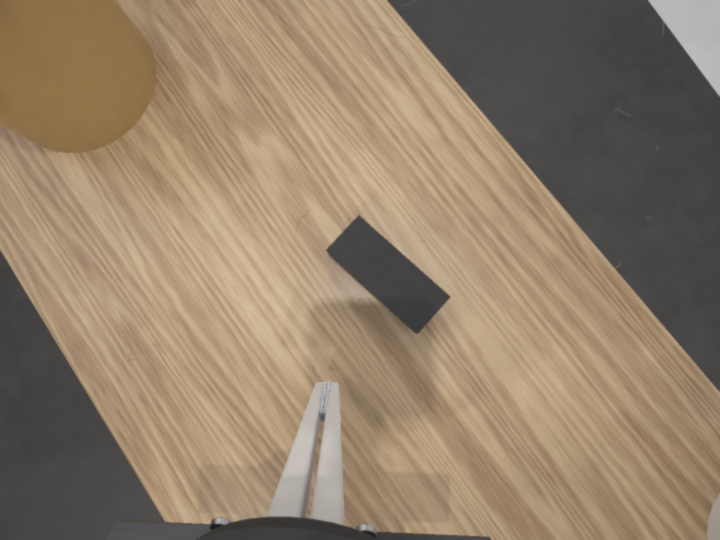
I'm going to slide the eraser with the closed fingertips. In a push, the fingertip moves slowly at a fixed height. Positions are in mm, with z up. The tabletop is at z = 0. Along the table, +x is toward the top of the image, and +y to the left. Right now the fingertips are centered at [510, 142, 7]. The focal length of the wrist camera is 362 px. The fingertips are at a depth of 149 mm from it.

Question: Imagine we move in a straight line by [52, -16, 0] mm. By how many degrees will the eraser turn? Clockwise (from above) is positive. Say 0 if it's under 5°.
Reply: 25

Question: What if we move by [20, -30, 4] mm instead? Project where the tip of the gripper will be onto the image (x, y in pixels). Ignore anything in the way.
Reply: [400, 336]

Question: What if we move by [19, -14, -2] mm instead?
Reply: [362, 339]
